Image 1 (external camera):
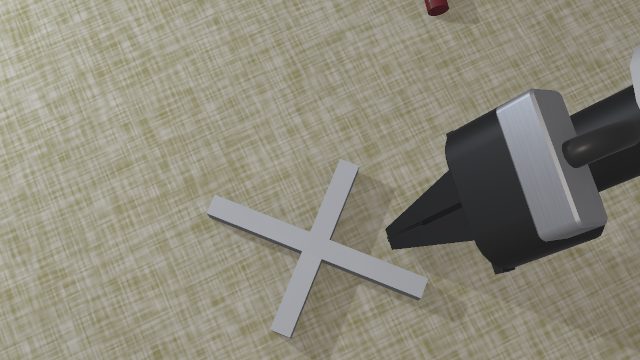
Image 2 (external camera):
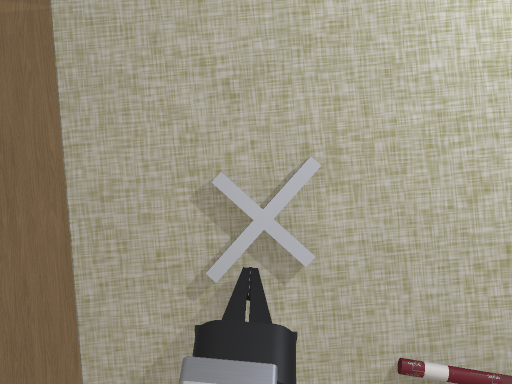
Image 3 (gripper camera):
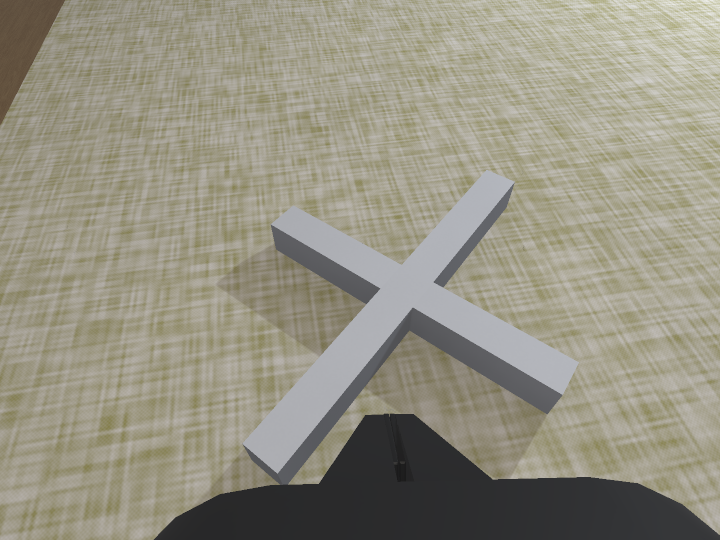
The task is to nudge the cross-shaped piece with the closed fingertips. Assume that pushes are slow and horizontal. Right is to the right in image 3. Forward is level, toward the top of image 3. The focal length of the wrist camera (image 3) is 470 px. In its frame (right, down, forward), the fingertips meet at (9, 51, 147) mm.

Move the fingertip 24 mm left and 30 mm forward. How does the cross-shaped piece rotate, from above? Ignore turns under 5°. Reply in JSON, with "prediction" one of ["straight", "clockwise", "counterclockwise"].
{"prediction": "clockwise"}
